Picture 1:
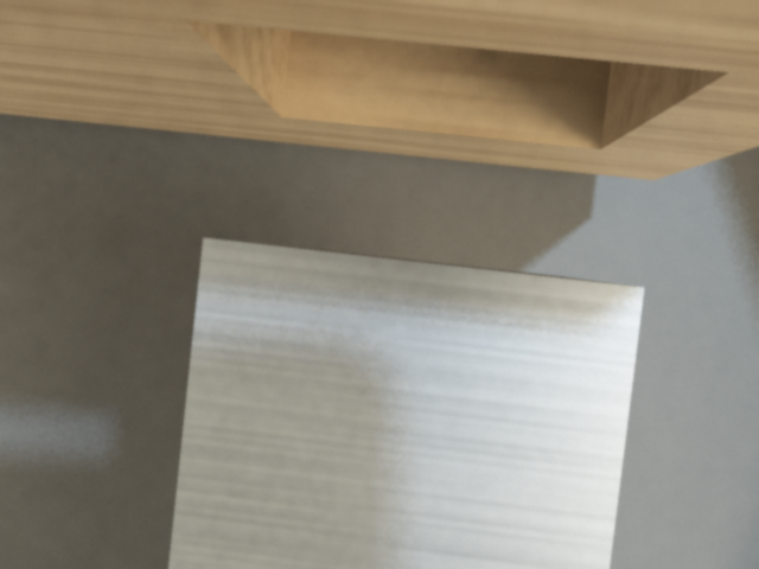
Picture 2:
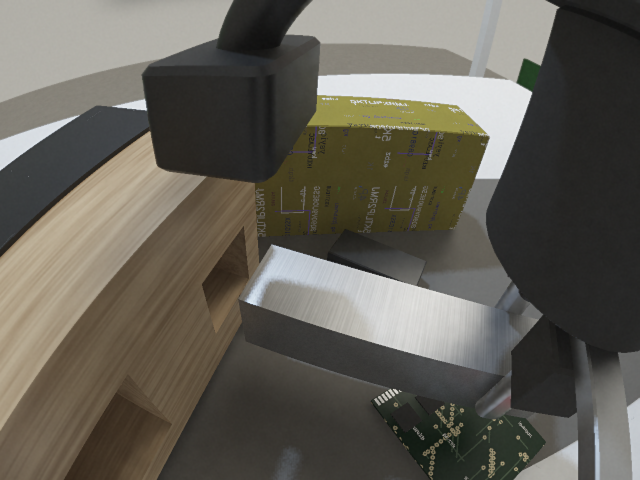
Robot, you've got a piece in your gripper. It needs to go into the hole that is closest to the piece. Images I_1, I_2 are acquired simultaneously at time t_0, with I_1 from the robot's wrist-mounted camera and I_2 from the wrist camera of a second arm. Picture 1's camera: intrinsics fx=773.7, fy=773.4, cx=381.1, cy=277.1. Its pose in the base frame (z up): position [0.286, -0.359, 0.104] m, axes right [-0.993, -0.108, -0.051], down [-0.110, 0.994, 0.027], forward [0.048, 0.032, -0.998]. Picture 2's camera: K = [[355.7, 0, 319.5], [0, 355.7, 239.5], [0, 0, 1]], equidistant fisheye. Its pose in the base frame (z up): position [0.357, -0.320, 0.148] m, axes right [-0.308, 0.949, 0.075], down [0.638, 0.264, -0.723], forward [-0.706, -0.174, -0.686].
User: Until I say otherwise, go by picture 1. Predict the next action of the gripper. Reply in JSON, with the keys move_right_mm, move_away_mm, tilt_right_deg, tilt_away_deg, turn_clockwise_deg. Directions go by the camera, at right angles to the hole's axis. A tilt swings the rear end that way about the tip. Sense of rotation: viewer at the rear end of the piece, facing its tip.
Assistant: {"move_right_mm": 0.4, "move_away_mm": -1.2, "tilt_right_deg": 0, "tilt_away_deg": 0, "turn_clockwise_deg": 0}
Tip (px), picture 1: (420, 261)
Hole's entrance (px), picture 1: (444, 100)
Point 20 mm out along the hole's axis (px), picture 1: (415, 362)
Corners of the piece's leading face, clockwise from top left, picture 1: (203, 237), (281, 244), (562, 276), (644, 287)
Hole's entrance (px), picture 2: (228, 281)
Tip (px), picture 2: (258, 294)
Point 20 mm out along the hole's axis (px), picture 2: (277, 297)
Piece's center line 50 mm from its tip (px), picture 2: (390, 335)
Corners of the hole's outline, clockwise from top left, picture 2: (243, 225), (249, 278), (215, 334), (201, 284)
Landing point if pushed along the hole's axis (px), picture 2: (228, 284)
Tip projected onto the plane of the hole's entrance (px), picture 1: (438, 103)
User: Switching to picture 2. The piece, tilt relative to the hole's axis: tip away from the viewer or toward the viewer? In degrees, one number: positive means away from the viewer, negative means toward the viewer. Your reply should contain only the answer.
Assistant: 0
